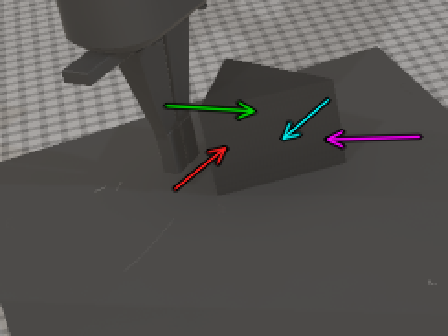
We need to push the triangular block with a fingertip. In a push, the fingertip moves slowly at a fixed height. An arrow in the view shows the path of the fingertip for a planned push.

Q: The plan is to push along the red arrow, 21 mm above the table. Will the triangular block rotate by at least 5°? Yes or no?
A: Yes
